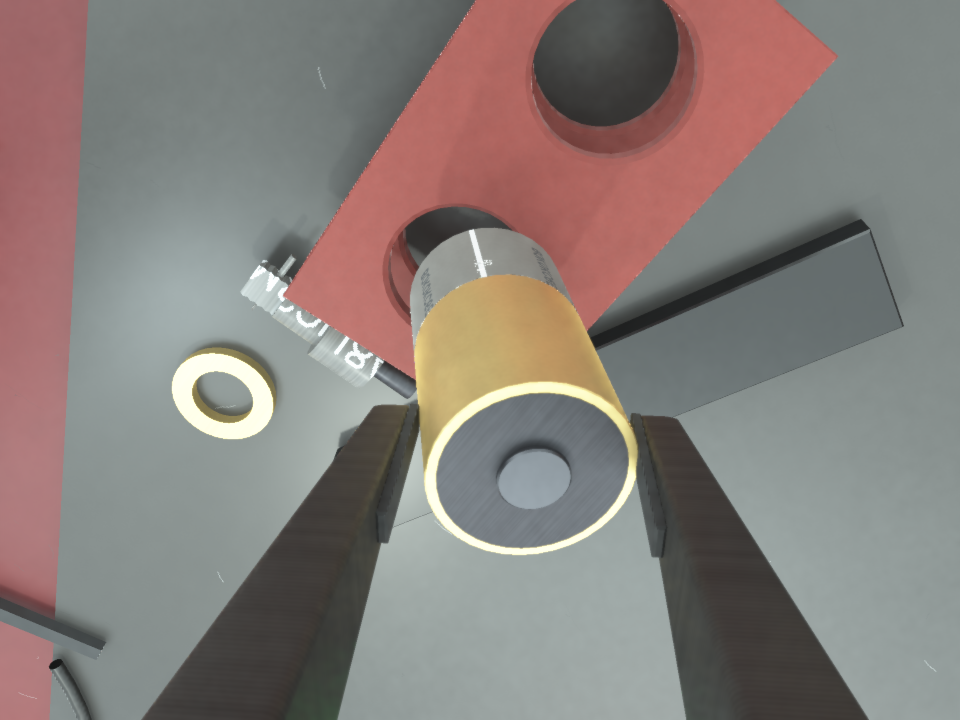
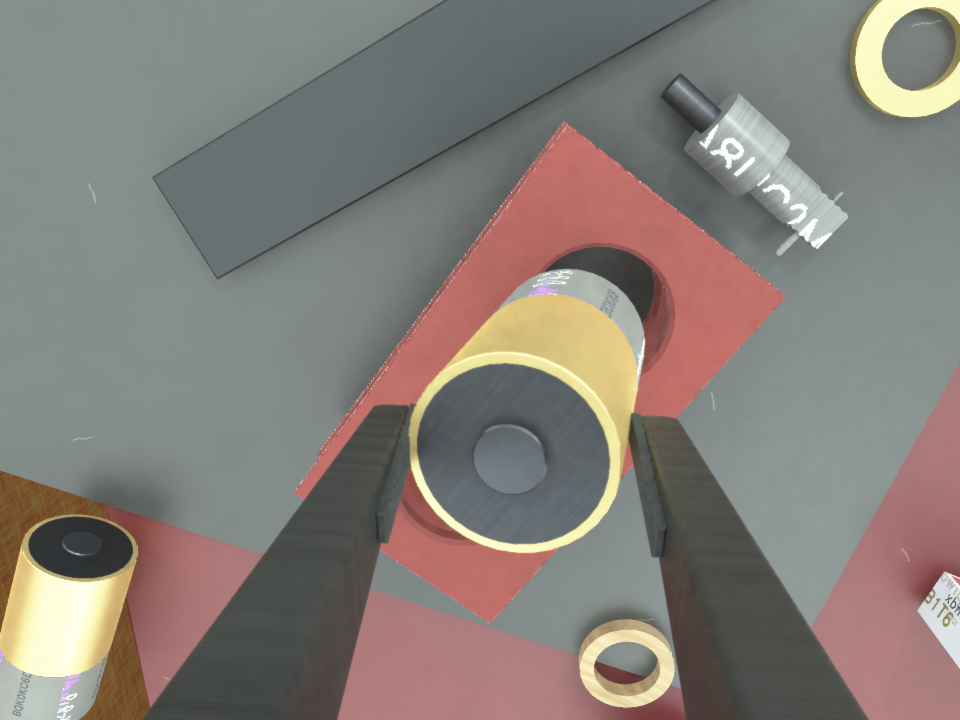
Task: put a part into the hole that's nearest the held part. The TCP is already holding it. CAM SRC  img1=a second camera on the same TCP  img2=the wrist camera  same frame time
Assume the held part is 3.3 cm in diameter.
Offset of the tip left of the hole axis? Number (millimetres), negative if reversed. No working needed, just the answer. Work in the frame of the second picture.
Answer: 7.6
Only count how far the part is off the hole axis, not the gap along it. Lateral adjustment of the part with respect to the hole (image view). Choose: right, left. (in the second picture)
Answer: Right
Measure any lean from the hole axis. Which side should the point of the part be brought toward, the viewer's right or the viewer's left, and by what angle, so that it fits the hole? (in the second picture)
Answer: The viewer's left, 10°
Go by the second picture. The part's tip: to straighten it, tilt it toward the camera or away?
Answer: Toward, by 2°.
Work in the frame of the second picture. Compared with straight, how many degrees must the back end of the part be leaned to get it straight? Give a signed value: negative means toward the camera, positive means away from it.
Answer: +2°
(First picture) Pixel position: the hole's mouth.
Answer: (458,277)
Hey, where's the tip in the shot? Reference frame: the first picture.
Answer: (486,299)
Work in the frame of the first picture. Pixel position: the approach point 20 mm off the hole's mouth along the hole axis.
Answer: (450,316)
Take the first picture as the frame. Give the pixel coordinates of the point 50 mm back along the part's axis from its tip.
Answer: (522,433)
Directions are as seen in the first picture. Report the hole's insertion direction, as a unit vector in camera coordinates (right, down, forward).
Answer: [0.07, -0.50, 0.86]
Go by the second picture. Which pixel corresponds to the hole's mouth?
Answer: (597,318)
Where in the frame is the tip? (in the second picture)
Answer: (568,342)
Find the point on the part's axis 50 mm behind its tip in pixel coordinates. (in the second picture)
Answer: (524,429)
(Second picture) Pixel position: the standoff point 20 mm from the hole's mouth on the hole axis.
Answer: (604,343)
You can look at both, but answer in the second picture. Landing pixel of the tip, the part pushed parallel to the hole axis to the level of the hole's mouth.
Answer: (566,324)
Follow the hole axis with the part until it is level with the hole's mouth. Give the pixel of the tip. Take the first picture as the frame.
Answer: (490,271)
